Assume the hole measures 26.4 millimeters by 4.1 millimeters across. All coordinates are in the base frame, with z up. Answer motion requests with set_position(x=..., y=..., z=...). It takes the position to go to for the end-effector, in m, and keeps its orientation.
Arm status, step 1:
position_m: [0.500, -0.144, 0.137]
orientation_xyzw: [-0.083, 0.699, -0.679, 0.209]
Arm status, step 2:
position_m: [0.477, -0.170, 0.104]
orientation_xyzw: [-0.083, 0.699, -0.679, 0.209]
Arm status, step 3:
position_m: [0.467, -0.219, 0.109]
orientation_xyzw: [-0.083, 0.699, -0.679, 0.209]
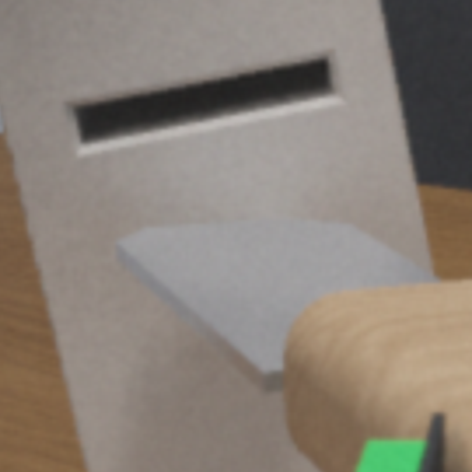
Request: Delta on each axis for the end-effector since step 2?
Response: [-0.010, -0.049, 0.005]
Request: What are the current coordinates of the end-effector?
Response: [0.467, -0.219, 0.109]
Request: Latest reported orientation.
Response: [-0.083, 0.699, -0.679, 0.209]
